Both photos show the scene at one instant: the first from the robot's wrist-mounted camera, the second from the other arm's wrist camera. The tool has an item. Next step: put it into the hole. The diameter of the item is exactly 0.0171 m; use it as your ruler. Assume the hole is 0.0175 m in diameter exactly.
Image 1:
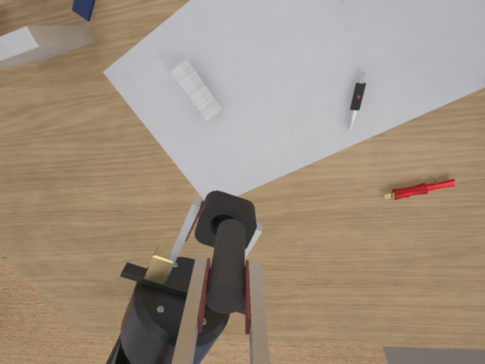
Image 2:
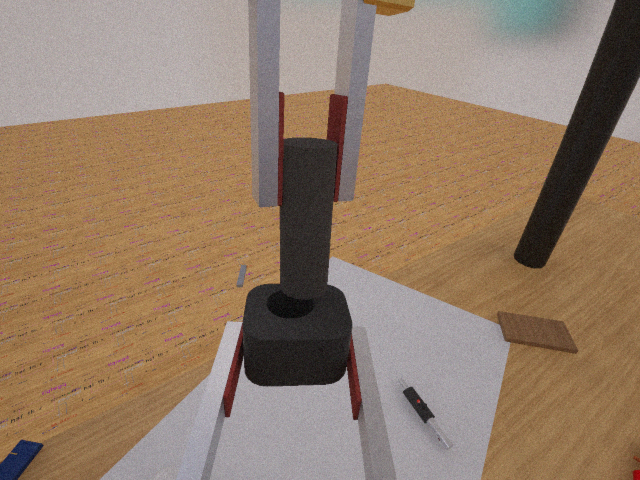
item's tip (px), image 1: (231, 230)
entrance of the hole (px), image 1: (223, 225)
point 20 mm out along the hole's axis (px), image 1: (221, 246)
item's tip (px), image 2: (303, 285)
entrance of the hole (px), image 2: (290, 302)
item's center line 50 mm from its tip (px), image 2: (308, 144)
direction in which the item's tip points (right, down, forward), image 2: [-0.05, 0.89, 0.44]
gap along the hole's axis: 6 mm
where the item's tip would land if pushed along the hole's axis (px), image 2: (303, 298)
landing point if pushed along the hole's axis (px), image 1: (231, 225)
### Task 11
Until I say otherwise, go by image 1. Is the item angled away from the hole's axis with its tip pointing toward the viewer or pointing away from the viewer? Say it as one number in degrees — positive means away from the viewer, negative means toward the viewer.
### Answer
0
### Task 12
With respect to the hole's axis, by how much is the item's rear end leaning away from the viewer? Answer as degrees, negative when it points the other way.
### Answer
0
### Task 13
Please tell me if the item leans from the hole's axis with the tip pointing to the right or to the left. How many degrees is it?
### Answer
right, 1°
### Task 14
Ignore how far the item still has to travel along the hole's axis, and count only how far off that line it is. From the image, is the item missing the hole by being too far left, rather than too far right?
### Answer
No
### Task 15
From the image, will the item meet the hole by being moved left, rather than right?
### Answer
Yes
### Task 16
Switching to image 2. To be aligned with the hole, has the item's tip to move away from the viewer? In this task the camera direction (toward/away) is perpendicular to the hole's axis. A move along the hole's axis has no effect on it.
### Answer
no
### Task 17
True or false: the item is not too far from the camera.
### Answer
False
